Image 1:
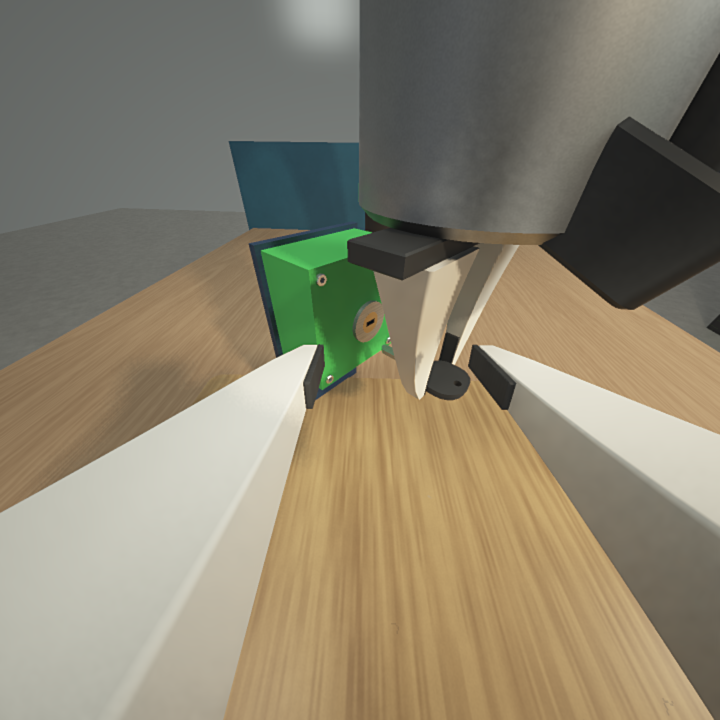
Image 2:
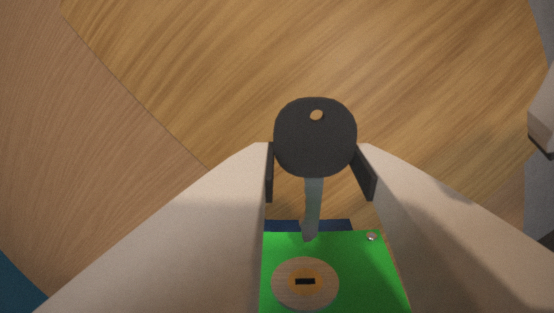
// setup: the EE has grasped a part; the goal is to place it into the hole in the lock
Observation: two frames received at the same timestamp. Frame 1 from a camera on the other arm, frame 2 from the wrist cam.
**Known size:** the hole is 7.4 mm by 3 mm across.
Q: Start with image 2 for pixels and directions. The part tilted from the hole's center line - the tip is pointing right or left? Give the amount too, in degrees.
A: 0°
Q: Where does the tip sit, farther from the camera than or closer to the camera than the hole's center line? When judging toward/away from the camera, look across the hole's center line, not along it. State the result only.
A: Farther
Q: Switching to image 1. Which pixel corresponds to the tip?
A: [382, 346]
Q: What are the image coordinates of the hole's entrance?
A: [370, 322]
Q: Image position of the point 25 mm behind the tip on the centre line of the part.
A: [418, 365]
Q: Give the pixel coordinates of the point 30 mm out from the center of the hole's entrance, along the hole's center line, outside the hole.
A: [413, 343]
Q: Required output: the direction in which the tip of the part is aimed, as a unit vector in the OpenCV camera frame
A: [-0.73, -0.44, 0.53]
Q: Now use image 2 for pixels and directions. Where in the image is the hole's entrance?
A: [305, 281]
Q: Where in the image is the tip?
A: [306, 239]
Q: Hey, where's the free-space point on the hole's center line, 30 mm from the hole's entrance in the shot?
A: [312, 221]
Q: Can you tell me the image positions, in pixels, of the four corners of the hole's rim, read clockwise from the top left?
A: [294, 278], [314, 277], [315, 284], [295, 284]
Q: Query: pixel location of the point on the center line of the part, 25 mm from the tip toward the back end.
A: [311, 183]
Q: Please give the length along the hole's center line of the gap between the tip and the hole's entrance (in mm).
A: 10.5
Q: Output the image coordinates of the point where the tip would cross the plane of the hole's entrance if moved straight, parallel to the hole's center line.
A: [304, 257]
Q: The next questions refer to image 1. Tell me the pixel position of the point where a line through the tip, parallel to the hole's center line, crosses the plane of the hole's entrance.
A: [369, 339]
